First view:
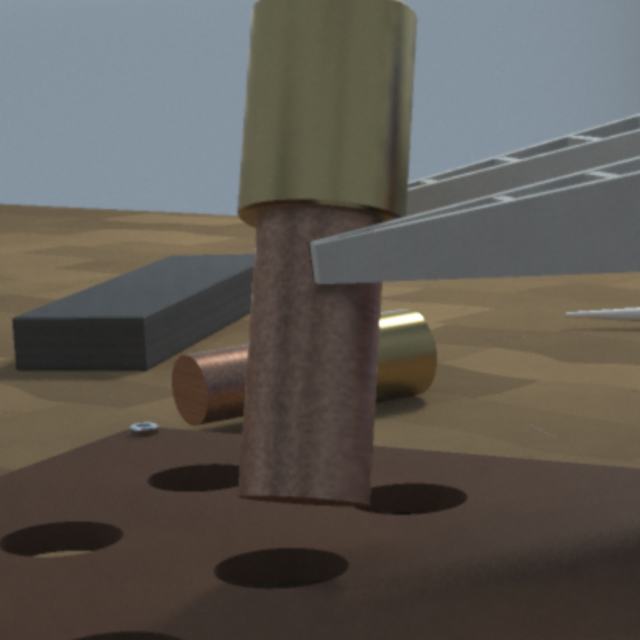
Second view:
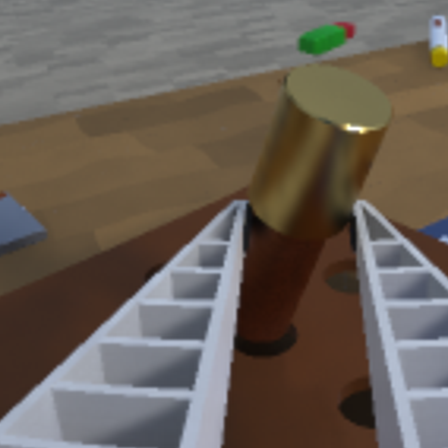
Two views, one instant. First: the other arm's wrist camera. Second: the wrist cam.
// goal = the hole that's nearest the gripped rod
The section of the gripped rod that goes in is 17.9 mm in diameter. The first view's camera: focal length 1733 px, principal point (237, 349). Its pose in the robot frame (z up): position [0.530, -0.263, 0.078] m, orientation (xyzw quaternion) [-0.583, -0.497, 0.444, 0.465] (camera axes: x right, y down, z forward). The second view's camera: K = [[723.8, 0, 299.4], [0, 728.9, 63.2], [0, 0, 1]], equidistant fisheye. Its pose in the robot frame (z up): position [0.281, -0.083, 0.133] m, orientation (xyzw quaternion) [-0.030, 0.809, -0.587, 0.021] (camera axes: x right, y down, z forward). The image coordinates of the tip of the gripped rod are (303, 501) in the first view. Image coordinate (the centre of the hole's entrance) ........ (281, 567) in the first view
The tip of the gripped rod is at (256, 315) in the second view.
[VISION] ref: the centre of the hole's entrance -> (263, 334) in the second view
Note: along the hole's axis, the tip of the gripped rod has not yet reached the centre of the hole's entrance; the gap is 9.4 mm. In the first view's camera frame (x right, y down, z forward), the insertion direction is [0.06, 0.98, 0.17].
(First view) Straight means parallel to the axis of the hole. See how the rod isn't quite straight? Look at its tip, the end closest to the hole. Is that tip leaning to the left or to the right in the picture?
Left
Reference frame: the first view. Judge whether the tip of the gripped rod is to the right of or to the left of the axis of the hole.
right
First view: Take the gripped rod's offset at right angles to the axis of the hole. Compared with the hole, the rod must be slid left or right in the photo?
Left
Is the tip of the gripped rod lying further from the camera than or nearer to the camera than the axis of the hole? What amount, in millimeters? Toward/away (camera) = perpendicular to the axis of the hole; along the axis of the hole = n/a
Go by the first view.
0.7 mm nearer
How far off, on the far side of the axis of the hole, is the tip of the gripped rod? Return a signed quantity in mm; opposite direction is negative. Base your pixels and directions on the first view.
-0.7
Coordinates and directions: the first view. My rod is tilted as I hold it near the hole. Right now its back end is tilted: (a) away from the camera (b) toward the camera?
a
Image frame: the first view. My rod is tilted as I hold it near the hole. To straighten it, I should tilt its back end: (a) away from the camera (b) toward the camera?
b
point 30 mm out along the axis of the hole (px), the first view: (269, 352)
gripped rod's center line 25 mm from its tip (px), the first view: (315, 319)
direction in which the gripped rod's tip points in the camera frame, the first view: [-0.07, 0.99, -0.14]
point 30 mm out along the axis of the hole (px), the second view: (260, 241)
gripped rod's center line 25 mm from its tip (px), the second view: (281, 247)
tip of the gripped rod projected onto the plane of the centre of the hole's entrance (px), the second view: (257, 342)
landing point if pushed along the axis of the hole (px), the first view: (307, 567)
